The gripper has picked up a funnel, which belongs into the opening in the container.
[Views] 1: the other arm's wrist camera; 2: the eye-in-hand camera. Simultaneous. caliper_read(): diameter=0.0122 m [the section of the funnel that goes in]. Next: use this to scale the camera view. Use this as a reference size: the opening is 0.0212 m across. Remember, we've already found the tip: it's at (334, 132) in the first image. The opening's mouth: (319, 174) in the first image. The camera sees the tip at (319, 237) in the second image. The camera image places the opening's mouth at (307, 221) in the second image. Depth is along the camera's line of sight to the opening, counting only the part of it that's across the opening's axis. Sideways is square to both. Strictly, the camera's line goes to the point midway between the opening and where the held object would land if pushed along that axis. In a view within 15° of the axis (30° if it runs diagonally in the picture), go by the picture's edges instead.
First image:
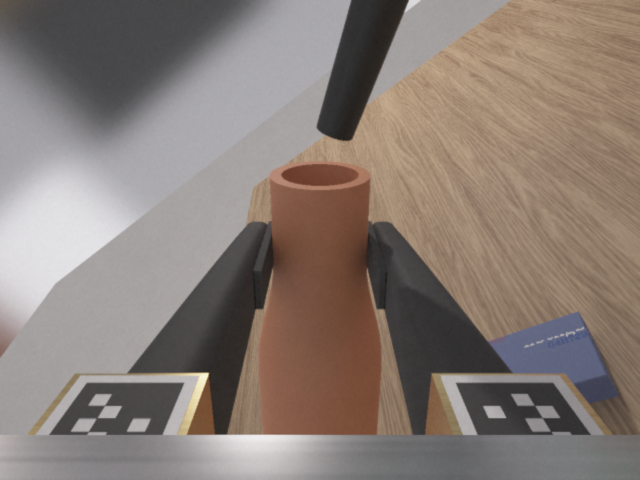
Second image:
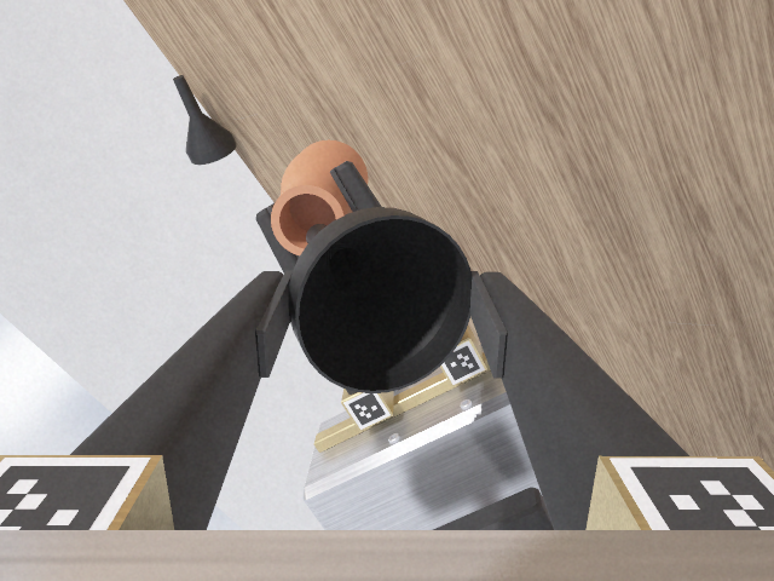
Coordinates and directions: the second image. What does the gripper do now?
Swing the funnel's rear end 17.1° to the left and 9.5° away from the viewer, pivoting on its tip. Move the funnel 6.1 mm to the left. Then slide it straight in.

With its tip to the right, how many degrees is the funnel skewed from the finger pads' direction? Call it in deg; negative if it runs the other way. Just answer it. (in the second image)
-19.5
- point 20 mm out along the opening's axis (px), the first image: (319, 98)
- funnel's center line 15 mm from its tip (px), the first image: (354, 73)
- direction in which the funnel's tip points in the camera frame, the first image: [-0.30, 0.79, 0.53]
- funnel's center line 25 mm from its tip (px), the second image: (338, 256)
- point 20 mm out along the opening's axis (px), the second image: (300, 236)
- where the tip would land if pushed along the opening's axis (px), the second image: (323, 228)
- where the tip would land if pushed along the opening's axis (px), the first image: (334, 179)

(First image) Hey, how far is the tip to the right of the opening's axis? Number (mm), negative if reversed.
3.8

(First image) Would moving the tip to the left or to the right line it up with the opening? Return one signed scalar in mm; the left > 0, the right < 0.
3.8
